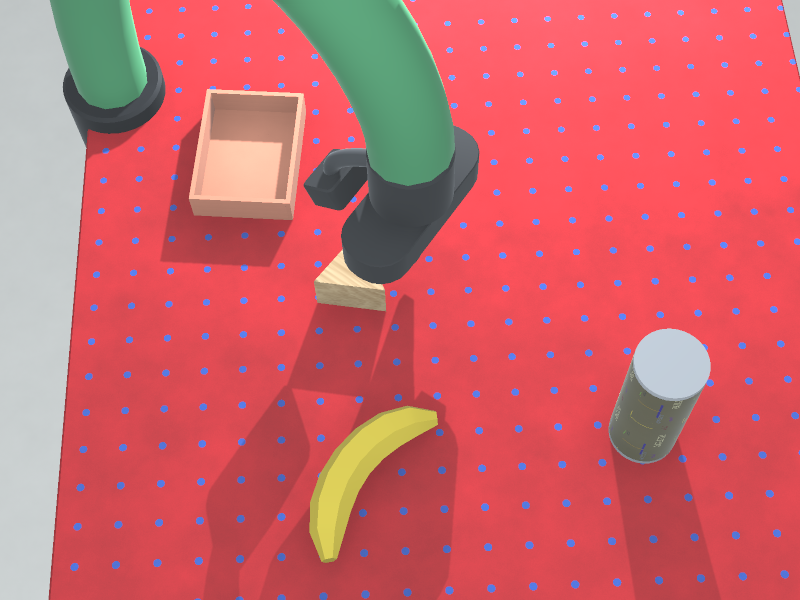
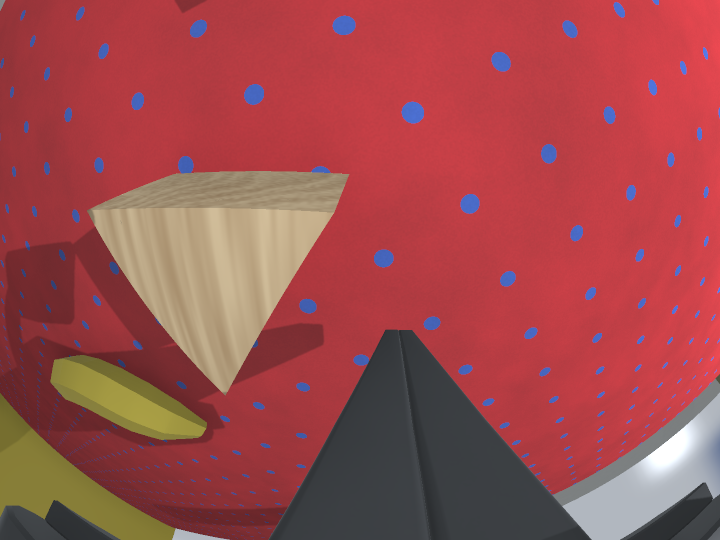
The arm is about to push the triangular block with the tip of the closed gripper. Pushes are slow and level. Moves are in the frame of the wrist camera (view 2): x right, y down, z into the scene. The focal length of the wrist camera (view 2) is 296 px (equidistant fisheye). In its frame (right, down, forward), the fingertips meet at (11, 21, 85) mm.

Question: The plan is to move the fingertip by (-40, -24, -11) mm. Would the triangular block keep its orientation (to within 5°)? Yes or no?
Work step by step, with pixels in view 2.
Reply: The push goes from (397, 340) to (248, 257).
In view 2, it goes mostly left.
The center of mass is at (229, 250). Projected to the push's height, it's at (233, 246).
The push's line passes through the center of mass.
Pushing left, through the center of mass, slides it with almost no turn.
Answer: Yes

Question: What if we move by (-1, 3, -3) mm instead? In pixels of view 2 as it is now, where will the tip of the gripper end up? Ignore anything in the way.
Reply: (396, 352)

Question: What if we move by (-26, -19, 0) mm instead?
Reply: (308, 277)

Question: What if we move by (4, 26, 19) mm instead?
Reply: (399, 393)

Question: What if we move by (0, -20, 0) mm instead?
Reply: (397, 273)

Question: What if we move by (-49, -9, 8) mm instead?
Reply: (244, 305)
